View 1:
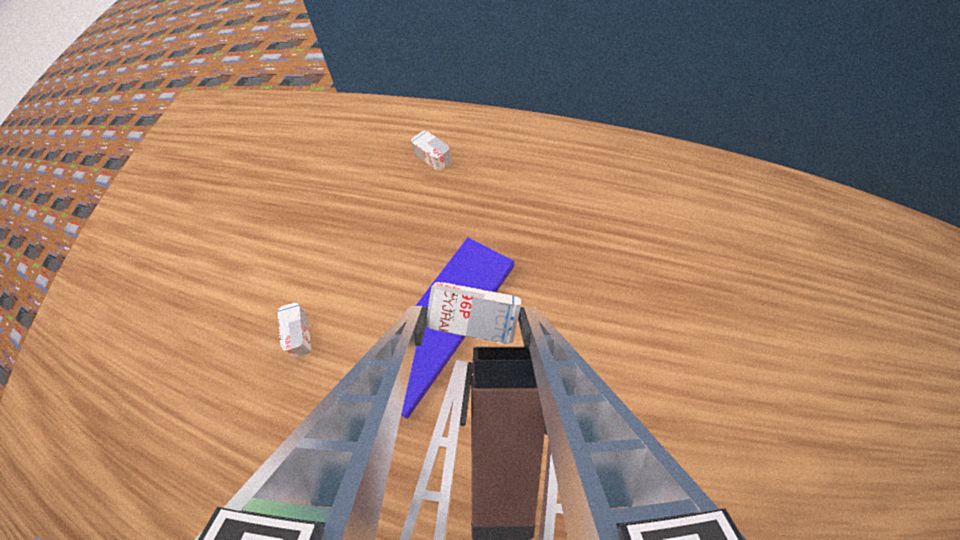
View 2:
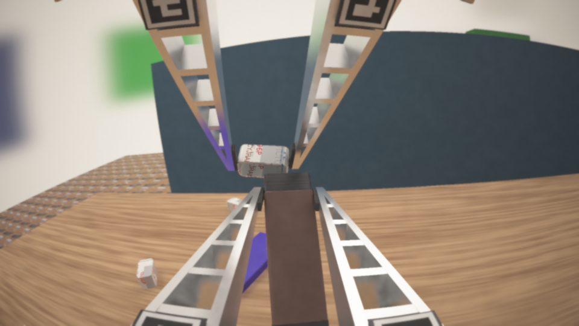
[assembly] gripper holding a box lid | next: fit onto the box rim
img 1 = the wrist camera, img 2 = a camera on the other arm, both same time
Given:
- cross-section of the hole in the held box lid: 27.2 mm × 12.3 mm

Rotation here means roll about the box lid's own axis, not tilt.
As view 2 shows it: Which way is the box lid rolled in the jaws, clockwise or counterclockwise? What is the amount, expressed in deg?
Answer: counterclockwise, 5°
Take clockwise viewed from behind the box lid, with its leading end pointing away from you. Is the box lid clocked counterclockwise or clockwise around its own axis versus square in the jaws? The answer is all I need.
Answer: clockwise
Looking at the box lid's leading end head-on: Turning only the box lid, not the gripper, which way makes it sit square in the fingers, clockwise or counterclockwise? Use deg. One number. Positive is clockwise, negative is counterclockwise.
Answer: 5
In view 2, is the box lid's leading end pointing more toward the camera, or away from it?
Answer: toward
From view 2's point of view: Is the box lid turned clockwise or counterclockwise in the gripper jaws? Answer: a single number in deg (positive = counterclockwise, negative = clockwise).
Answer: 5
